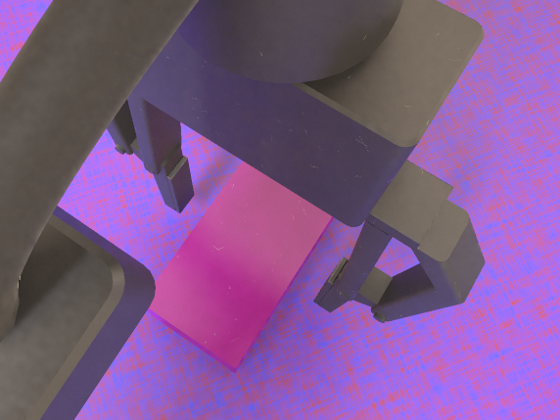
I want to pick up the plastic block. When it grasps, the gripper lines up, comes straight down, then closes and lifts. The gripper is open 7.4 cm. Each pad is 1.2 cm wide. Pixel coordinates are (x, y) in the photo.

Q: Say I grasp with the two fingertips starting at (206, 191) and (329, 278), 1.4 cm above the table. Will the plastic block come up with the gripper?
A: Yes
